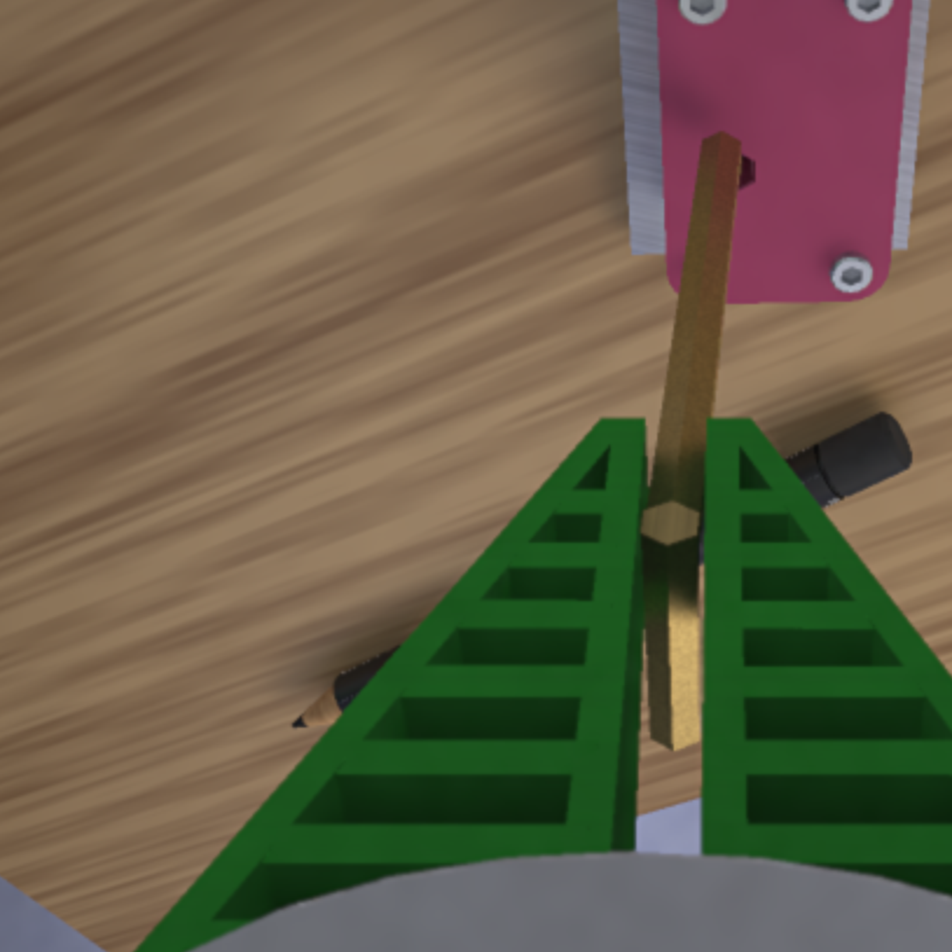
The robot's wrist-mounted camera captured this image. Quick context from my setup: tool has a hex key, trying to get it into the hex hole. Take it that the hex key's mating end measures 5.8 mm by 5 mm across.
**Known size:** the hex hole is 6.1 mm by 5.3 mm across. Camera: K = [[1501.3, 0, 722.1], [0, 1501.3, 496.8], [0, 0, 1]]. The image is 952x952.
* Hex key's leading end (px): (721, 149)
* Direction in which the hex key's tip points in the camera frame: [0.06, -0.66, 0.75]
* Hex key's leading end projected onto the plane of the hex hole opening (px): (720, 134)
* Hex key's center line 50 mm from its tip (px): (690, 388)
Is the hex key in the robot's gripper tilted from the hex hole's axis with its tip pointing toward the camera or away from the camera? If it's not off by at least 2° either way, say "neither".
neither
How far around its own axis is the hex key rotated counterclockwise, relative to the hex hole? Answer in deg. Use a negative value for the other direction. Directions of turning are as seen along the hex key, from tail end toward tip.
-0.4
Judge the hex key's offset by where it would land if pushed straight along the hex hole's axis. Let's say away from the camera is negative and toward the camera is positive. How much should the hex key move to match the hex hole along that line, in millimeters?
-5 mm
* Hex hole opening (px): (733, 171)
